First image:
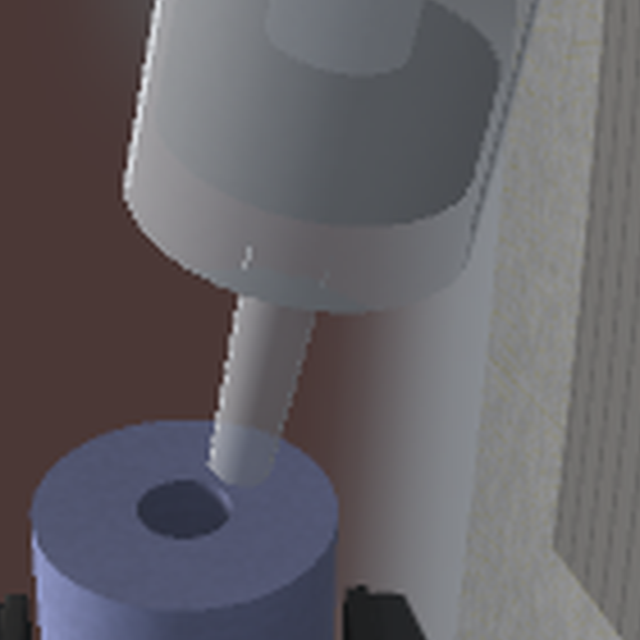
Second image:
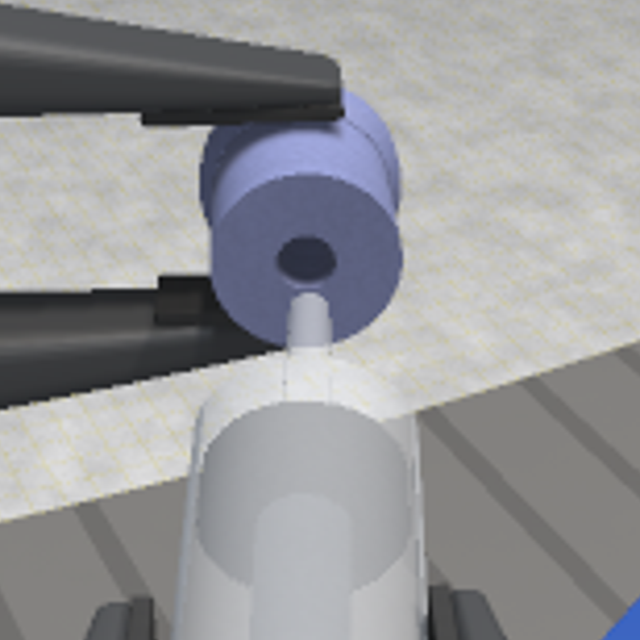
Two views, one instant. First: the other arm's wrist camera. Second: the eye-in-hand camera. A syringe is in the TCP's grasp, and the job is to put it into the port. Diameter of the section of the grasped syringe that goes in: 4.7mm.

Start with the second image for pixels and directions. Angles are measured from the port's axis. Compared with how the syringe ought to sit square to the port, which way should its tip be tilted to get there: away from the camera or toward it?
Away from the camera
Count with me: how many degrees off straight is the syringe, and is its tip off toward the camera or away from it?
10.1 degrees, toward the camera.
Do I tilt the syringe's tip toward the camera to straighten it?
No.
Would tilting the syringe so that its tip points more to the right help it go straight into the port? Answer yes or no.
no
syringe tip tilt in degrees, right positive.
3.5
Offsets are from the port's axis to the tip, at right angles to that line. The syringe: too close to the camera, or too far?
Too far
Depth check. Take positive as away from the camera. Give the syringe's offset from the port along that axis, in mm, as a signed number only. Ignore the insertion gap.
+3.4
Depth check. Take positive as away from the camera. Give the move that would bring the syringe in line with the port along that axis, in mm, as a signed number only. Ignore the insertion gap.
-3.4
